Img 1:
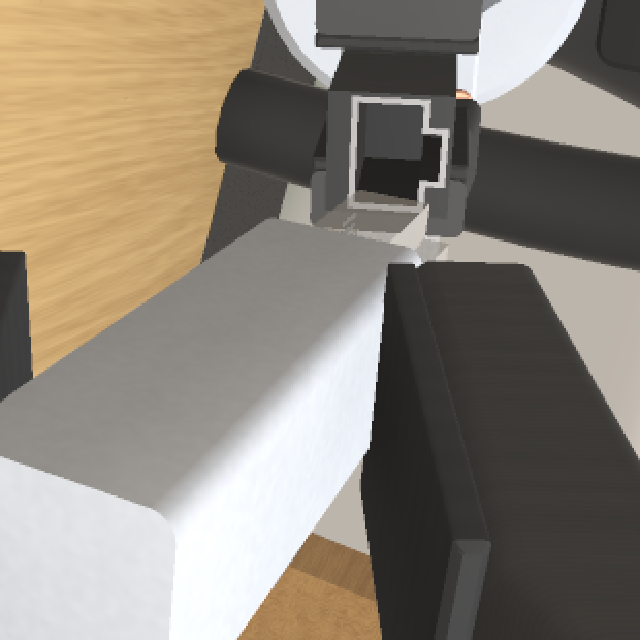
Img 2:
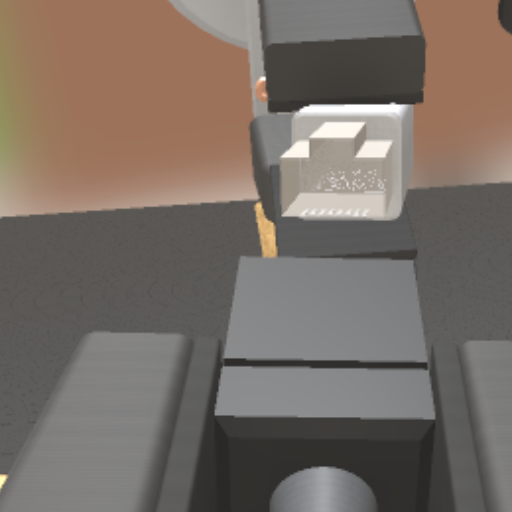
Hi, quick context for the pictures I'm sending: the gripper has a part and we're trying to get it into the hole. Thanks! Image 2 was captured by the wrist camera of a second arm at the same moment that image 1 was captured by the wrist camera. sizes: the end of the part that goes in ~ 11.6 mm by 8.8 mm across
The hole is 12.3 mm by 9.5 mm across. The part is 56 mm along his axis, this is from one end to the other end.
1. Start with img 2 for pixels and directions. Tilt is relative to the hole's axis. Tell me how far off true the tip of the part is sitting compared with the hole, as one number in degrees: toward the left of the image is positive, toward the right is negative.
7°

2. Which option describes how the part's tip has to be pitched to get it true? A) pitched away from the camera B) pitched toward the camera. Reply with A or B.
A

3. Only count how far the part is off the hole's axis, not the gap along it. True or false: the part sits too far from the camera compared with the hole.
False
